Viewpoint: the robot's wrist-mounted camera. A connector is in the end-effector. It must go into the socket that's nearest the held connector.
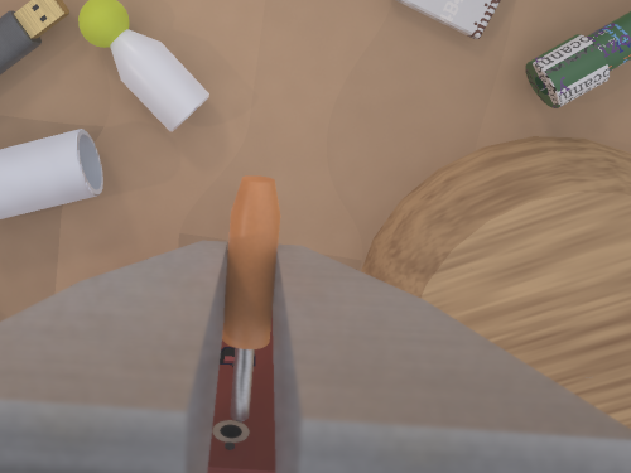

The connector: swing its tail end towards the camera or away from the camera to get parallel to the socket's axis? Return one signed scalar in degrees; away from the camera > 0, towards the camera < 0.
-1

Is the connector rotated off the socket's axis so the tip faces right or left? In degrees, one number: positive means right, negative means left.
-2

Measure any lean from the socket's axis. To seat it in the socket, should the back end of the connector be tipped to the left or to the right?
left

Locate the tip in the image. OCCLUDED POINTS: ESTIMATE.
(239, 417)

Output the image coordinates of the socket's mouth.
(230, 431)

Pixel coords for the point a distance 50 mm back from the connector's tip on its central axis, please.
(257, 186)

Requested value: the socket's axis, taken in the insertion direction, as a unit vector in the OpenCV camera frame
[-0.03, 0.98, 0.21]

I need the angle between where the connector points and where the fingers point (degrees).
91 degrees

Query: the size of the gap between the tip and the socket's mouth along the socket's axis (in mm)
3.4 mm

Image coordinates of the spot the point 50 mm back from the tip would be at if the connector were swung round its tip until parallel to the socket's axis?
(249, 186)

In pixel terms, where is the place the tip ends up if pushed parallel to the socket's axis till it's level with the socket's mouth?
(238, 432)

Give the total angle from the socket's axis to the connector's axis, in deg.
2 degrees
